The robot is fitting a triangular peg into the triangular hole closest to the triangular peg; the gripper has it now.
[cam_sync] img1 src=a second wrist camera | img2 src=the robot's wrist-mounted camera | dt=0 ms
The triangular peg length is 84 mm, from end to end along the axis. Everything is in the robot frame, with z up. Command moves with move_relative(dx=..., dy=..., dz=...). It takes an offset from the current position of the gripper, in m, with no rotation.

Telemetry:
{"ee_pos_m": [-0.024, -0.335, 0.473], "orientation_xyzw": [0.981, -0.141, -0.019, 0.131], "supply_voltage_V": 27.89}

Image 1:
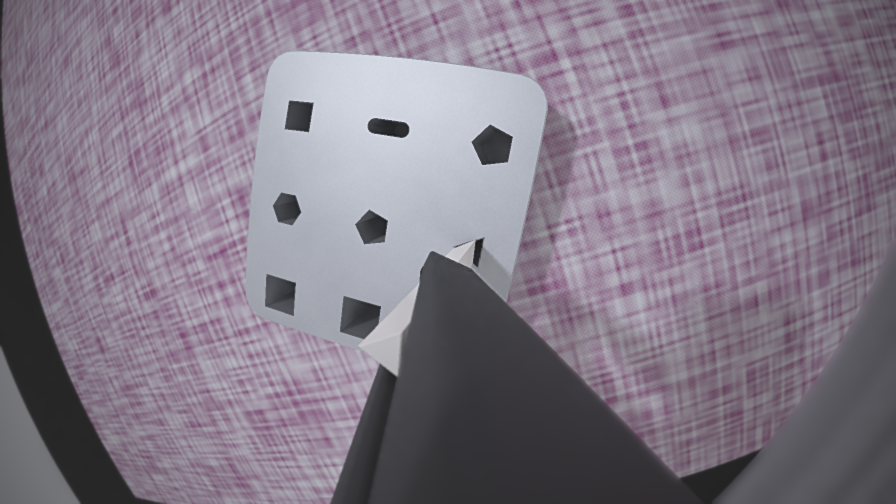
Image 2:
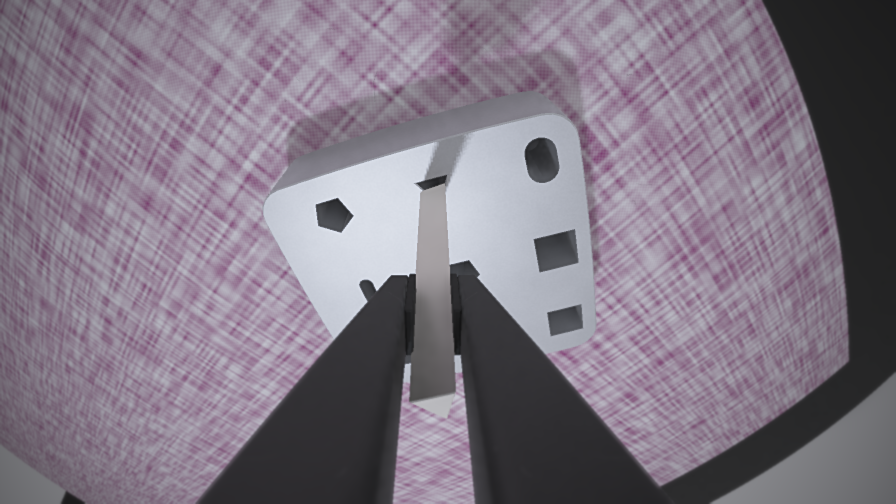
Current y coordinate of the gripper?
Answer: -0.335
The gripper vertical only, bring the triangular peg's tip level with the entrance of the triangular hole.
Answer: move_relative(dx=0.000, dy=0.000, dz=-0.001)
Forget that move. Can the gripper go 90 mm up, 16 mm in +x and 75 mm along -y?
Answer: move_relative(dx=0.016, dy=-0.075, dz=0.090)
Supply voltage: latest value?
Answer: 27.89 V
